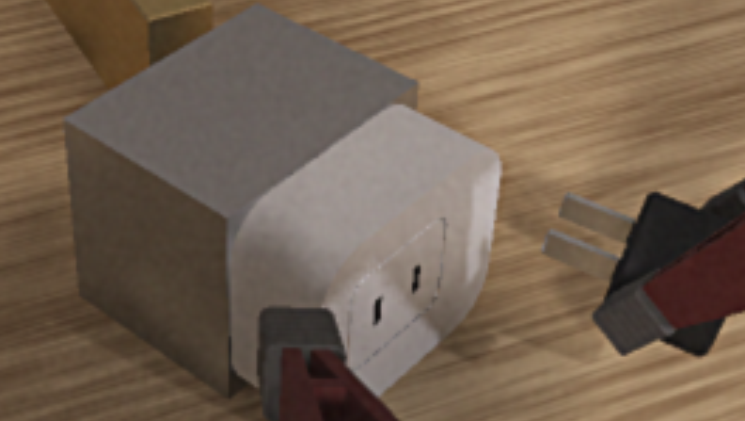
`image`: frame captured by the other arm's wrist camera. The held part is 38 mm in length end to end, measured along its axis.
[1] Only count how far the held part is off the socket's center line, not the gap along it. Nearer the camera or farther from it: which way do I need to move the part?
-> Nearer the camera.
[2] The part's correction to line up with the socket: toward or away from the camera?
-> Toward
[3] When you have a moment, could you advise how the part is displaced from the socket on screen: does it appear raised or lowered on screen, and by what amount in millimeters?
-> Raised, 28.7 mm
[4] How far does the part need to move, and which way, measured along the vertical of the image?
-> 28.7 mm toward the bottom
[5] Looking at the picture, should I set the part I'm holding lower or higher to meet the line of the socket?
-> lower
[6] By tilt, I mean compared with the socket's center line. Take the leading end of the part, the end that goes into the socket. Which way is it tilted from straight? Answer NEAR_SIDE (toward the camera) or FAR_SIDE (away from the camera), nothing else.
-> NEAR_SIDE
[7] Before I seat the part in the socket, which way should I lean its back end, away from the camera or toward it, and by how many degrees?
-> Toward the camera, by 18 degrees.
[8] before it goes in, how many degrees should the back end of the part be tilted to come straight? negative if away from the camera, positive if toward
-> +18°
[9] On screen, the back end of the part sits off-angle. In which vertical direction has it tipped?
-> Up
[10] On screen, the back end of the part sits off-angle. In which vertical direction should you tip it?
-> Down
